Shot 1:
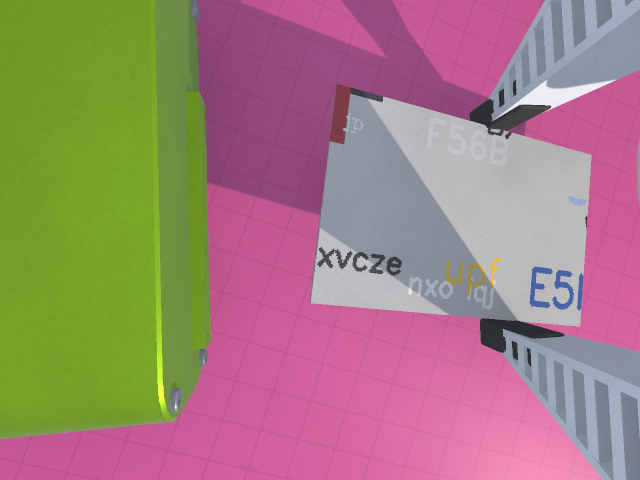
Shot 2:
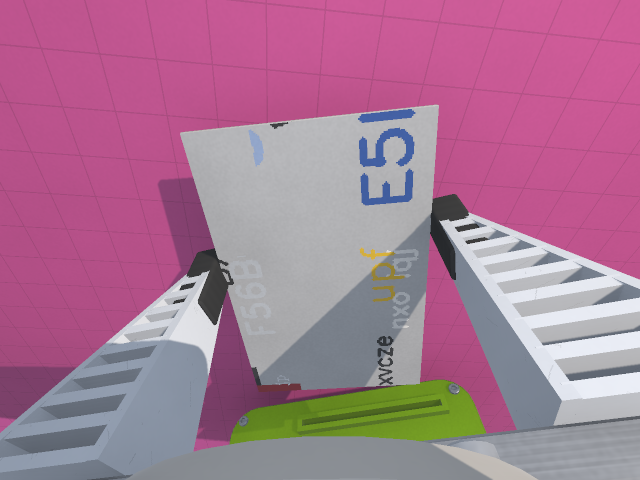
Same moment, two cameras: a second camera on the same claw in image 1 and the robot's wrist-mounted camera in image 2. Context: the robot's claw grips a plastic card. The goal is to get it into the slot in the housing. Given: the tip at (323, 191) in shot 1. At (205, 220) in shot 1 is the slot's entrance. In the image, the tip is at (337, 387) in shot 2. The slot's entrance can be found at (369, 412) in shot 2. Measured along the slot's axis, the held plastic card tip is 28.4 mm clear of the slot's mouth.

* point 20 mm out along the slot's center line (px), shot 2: (359, 386)
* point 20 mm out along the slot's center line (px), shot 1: (288, 219)
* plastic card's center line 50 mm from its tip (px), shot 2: (323, 263)
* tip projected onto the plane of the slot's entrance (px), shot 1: (201, 191)
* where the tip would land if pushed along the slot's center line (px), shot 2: (354, 424)
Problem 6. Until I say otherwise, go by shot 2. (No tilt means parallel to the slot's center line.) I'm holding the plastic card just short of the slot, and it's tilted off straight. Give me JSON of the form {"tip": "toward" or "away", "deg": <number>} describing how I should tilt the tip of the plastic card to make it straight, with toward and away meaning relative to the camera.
{"tip": "away", "deg": 5}
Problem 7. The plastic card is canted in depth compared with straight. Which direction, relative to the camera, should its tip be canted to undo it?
Away from the camera
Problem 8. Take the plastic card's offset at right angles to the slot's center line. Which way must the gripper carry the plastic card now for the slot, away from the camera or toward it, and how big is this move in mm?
Away from the camera, 1.7 mm.
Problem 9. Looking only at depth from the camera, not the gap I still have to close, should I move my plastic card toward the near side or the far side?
Toward the far side.
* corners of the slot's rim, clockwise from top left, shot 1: (201, 104), (203, 108), (209, 335), (207, 337)
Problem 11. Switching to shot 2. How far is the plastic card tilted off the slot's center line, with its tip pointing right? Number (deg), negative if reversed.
-11
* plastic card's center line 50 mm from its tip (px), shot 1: (491, 222)
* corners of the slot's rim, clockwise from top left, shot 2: (302, 419), (440, 399), (442, 405), (302, 425)
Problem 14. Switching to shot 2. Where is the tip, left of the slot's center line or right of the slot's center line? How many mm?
left, 7.1 mm
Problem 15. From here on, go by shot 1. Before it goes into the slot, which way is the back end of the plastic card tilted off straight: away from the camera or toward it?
The back end is tilted 6° away from the camera.
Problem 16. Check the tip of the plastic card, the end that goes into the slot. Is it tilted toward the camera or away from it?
Toward the camera
